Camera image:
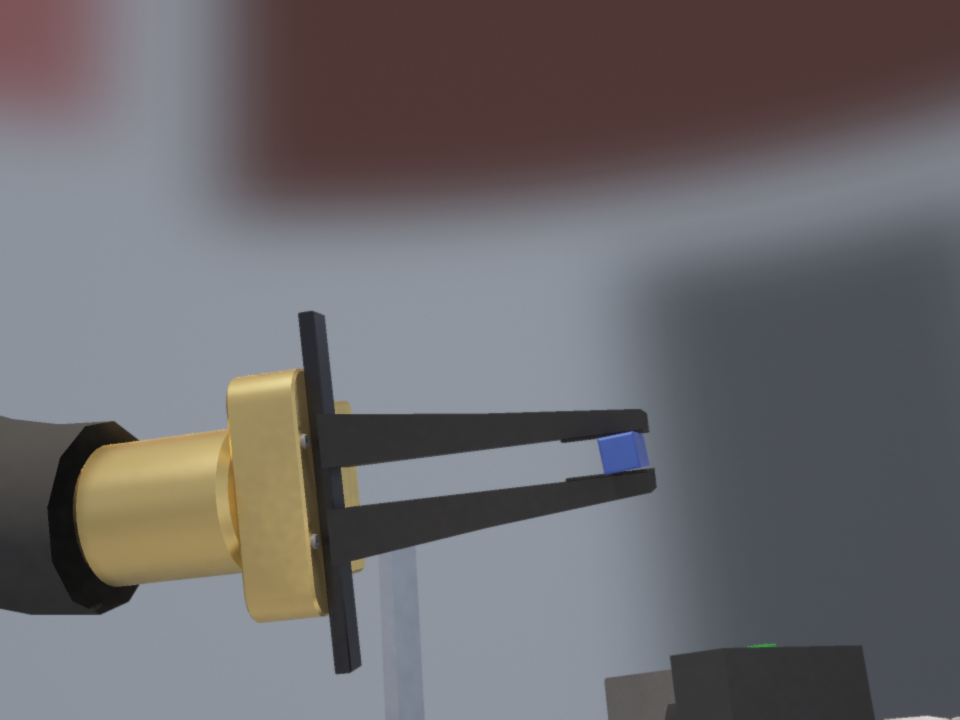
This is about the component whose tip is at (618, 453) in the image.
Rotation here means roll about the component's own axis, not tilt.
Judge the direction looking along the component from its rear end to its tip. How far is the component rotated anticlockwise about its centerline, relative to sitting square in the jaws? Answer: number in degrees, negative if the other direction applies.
-5
